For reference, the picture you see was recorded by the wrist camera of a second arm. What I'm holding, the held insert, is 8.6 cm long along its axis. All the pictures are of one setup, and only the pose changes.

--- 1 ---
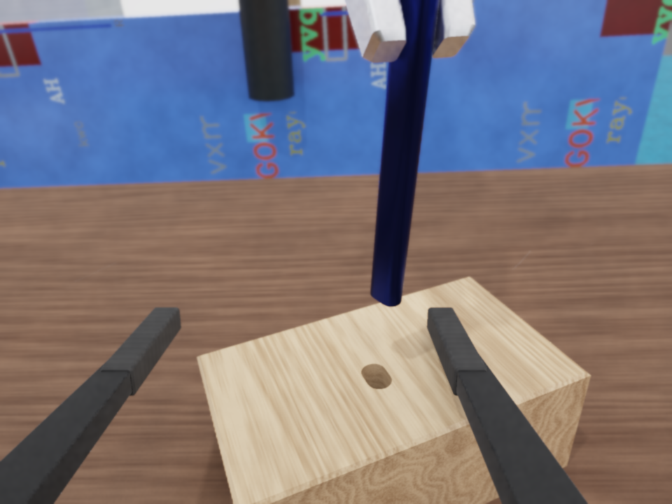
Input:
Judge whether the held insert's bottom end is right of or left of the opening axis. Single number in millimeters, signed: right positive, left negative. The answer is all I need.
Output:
3
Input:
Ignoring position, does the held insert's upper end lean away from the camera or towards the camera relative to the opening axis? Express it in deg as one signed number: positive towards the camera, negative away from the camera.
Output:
4.8
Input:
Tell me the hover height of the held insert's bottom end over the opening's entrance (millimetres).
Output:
25 mm

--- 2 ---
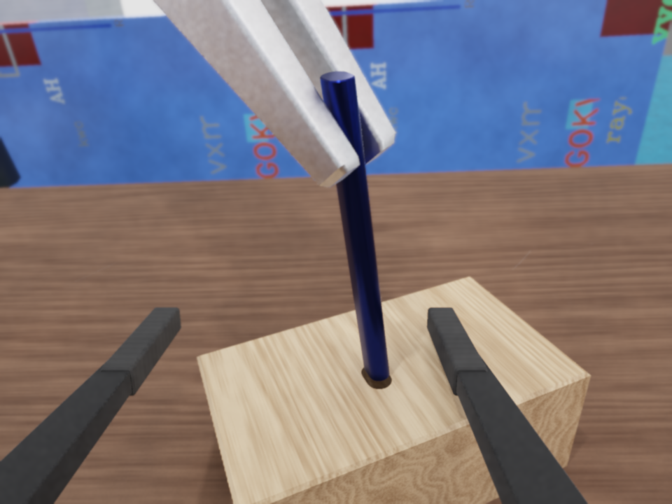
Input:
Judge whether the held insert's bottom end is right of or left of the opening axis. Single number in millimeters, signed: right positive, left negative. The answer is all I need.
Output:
0
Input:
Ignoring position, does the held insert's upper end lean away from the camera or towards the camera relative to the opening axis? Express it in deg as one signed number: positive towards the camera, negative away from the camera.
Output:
2.1
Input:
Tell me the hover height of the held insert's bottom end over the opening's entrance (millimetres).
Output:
0 mm

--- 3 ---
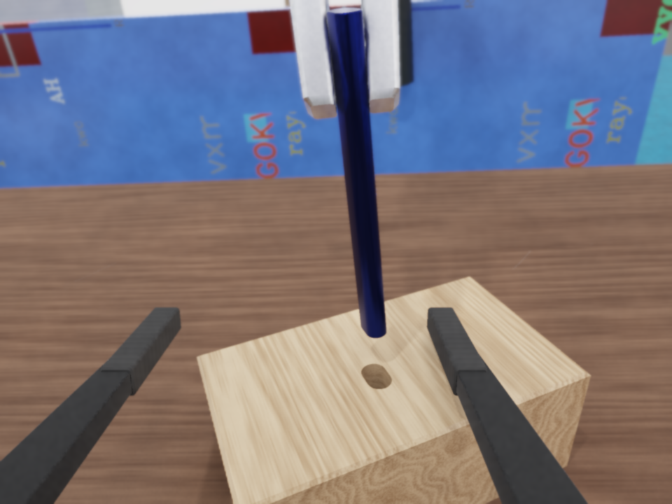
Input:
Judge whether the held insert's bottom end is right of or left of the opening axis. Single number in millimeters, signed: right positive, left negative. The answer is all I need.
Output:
-1
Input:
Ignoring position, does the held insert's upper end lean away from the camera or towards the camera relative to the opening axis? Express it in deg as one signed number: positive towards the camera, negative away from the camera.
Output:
1.6
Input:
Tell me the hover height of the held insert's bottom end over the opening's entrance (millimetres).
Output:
12 mm

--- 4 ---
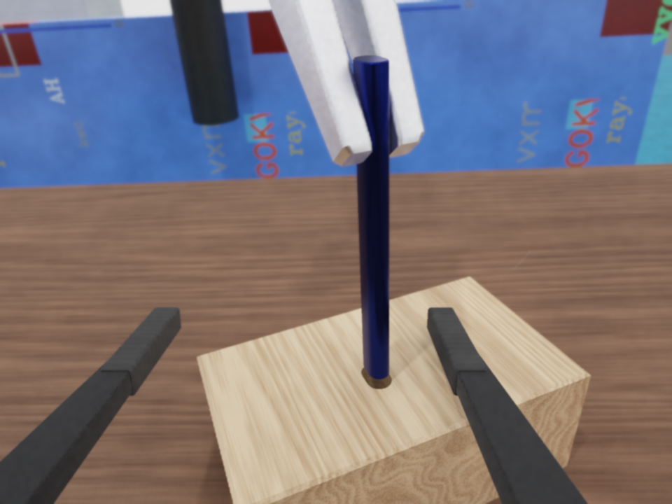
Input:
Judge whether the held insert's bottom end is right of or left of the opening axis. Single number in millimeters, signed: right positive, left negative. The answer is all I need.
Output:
0
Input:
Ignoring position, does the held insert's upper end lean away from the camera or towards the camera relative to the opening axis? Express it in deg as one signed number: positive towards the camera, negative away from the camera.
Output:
0.0
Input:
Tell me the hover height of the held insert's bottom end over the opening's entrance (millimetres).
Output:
3 mm
